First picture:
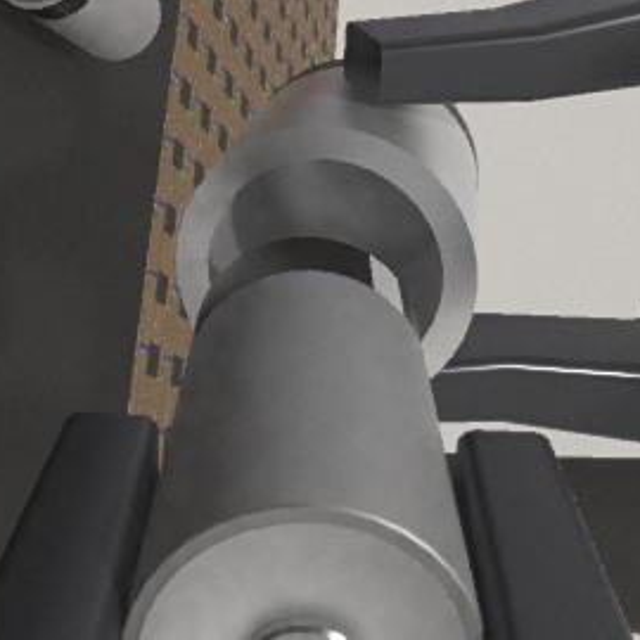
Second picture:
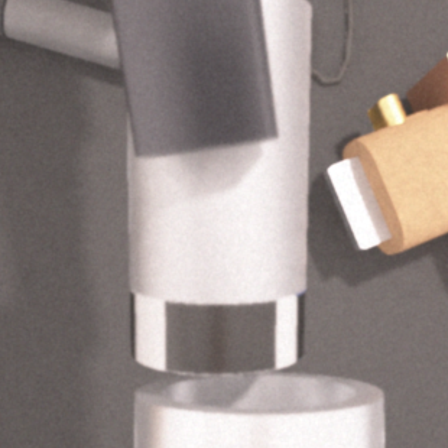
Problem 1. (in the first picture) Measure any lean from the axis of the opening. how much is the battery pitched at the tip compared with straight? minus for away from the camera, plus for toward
-3°
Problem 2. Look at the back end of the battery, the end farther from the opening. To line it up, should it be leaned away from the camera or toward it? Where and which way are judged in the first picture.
Away
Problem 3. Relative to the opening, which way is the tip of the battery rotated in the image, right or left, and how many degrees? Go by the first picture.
Left, 8 degrees
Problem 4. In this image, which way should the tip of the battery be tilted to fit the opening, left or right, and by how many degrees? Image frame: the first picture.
Right, 8 degrees
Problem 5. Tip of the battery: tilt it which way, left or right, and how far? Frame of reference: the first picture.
8° to the right
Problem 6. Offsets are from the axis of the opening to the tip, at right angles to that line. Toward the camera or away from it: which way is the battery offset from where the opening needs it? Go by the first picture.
Away
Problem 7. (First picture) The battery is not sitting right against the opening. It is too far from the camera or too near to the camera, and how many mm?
Too far from the camera, by 6.2 mm.
